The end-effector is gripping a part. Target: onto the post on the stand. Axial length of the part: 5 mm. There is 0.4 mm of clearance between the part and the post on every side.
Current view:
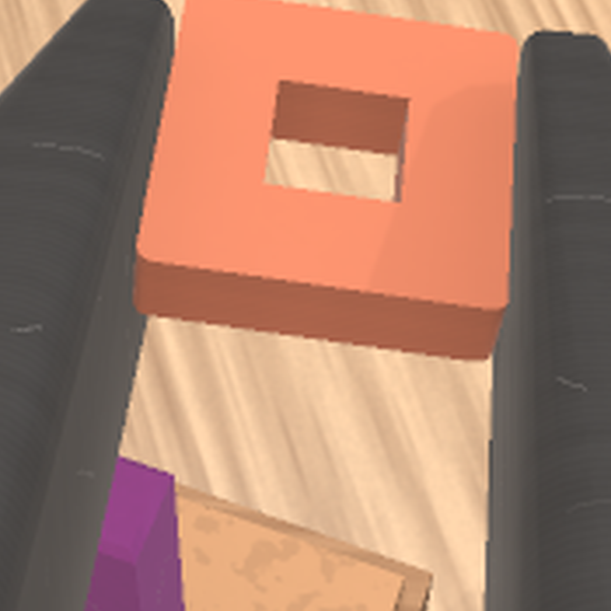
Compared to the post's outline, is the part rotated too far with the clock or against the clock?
against
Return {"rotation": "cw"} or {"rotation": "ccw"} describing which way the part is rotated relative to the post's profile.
{"rotation": "ccw"}
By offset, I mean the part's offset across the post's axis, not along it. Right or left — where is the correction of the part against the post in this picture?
Left
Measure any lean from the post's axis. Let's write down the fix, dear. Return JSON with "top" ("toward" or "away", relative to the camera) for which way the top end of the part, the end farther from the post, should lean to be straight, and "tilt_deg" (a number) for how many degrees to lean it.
{"top": "toward", "tilt_deg": 5}
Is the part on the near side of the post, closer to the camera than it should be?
No
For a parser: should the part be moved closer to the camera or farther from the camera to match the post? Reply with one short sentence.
It should be moved closer to the camera.
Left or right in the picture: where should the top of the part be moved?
Left
